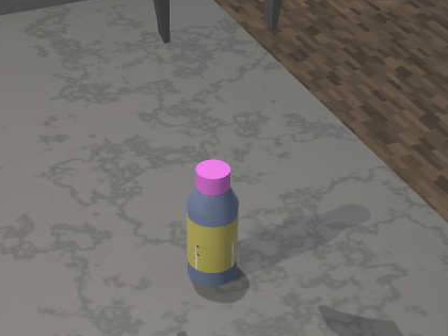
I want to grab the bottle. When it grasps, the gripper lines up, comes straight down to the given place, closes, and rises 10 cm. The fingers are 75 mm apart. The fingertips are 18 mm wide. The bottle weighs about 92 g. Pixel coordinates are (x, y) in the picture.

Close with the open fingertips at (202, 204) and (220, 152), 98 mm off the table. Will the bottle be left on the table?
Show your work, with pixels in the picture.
Way in: clear.
The fingers overlap it by 8 mm from their tips.
Width at the pads: 27 mm
Once gripped, the pads press on it head-on.
Weight: about 92 g
Center of mass: (212, 227), 1 mm horizontally from the middle of where it's gripped
The pads can hold that.
Answer: No
